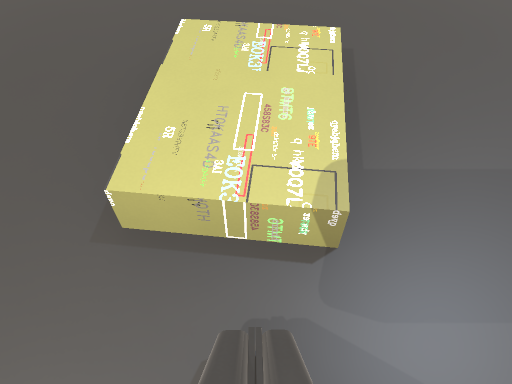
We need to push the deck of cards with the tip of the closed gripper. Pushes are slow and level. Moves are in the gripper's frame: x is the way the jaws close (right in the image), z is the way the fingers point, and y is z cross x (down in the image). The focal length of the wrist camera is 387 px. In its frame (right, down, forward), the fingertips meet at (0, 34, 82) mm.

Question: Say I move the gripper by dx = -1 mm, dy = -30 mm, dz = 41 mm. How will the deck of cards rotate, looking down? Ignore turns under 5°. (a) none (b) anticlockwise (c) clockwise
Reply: a

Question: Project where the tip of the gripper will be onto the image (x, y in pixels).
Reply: (251, 171)

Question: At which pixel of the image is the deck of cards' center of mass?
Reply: (246, 113)

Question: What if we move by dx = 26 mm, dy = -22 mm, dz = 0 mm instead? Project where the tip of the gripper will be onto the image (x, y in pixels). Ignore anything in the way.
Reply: (383, 254)

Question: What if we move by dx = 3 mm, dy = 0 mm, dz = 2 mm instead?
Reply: (271, 345)
